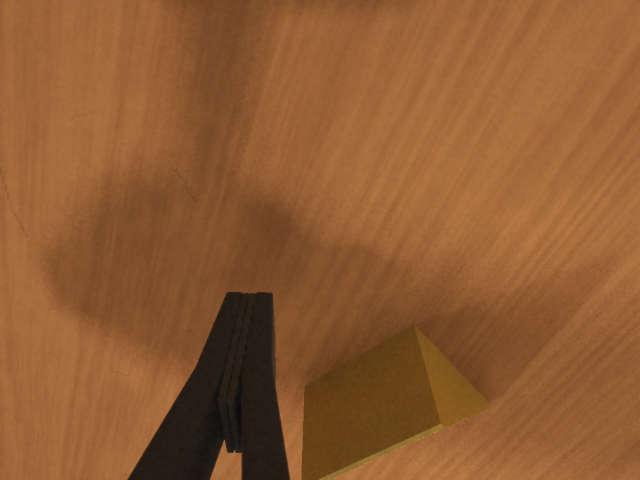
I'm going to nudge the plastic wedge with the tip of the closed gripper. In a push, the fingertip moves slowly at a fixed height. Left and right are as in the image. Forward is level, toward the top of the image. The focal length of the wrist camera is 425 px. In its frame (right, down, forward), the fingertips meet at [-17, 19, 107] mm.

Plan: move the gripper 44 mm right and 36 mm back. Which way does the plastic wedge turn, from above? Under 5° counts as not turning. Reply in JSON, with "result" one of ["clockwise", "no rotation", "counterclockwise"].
{"result": "clockwise"}

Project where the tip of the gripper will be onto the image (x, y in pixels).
[409, 408]
